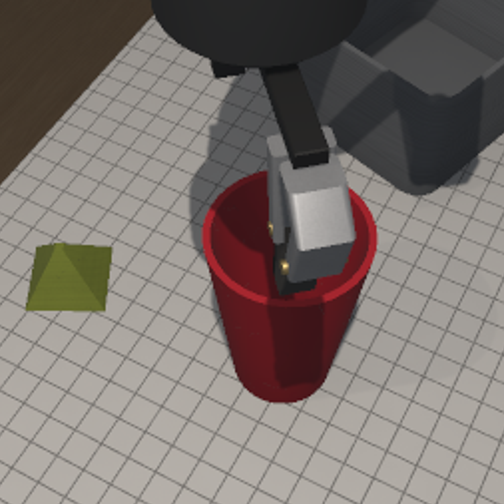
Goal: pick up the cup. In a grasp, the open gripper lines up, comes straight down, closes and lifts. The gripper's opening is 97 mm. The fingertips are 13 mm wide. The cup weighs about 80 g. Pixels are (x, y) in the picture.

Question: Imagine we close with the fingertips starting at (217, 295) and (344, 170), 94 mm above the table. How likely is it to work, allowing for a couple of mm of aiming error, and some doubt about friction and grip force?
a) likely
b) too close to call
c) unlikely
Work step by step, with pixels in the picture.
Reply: Way in: a finger hits the cup at (223, 278).
Answer: c
